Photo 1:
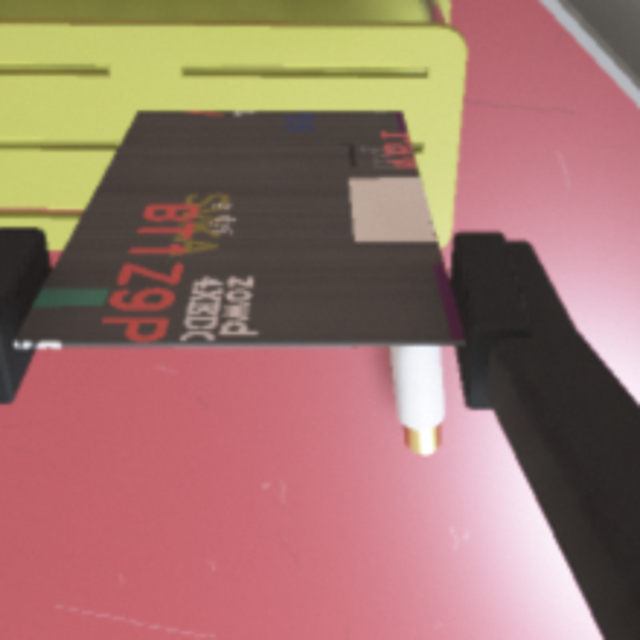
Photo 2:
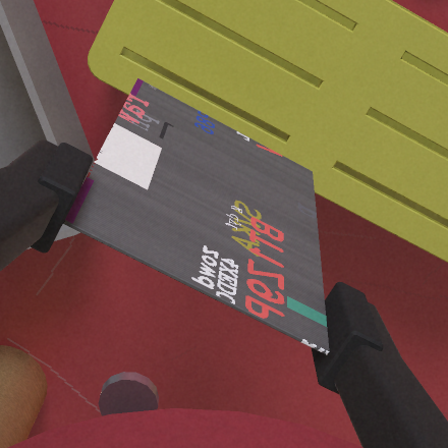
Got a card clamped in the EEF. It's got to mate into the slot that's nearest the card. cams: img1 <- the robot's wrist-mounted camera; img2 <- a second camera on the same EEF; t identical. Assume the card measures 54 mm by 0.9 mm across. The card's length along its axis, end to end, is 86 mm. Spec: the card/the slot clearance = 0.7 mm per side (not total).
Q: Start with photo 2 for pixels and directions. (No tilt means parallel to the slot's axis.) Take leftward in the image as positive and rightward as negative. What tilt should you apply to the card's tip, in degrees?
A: 4°

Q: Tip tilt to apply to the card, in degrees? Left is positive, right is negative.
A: +4°

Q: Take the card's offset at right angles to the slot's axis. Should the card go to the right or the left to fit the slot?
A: It should go to the left.

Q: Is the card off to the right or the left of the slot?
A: It's off to the right.

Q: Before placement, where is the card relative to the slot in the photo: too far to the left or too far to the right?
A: It's too far to the right.

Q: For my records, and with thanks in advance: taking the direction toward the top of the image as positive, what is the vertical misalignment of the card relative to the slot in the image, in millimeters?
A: -3.0 mm

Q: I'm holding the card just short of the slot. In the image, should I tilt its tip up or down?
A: Down

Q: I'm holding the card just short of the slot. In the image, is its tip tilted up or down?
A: Up

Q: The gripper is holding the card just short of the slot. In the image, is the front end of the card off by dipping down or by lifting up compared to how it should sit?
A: up
